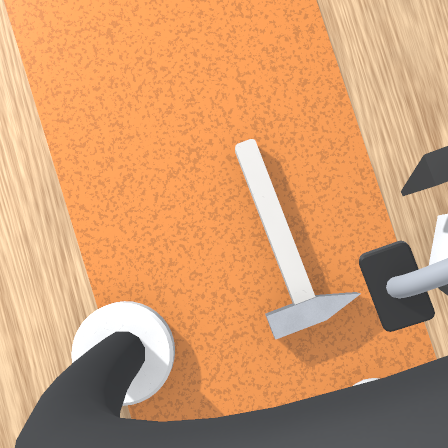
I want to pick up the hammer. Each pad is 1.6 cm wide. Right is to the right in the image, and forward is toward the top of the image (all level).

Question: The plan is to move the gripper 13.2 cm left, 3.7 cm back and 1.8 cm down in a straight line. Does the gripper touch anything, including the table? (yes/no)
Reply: no
